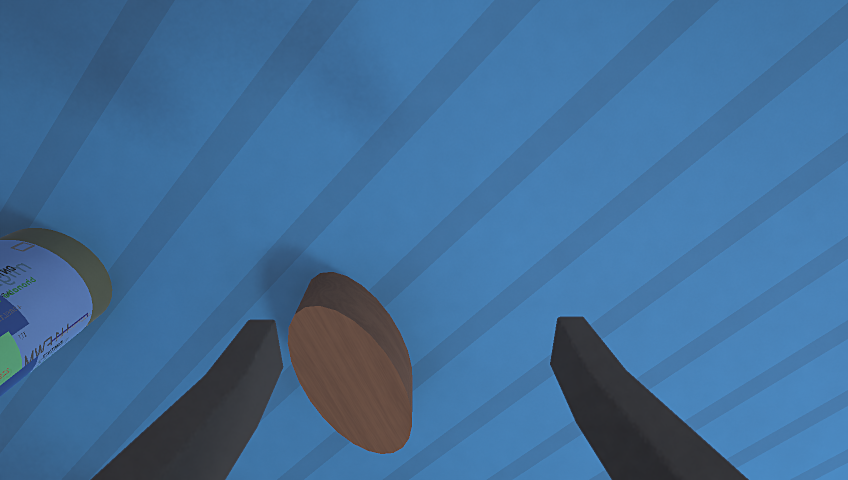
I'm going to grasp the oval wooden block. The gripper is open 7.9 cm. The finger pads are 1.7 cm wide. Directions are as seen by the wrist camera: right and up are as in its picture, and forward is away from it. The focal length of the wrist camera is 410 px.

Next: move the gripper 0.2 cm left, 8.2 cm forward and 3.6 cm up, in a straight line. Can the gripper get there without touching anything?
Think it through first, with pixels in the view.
Path of the gripper's tip: [417, 343] to [416, 227]
Height above the table: 9.8 cm to 0.9 cm
Nothing is in the way.
Answer: Yes.
